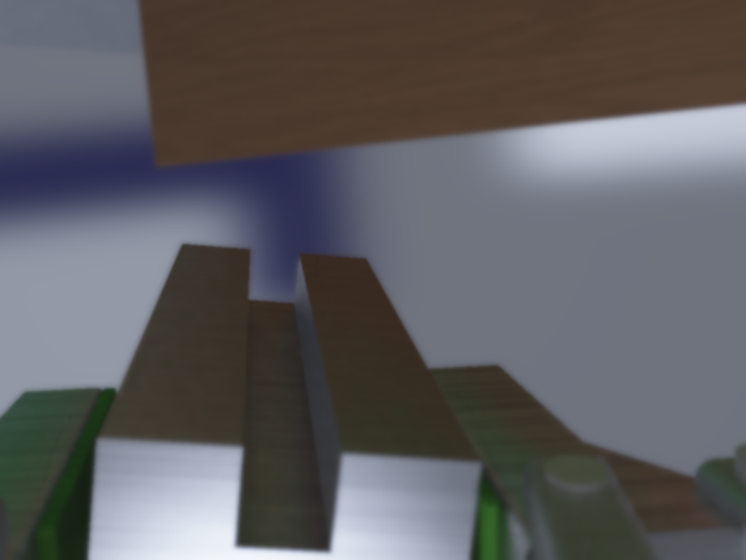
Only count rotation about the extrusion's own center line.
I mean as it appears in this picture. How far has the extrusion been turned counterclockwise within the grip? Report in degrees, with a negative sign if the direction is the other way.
-7
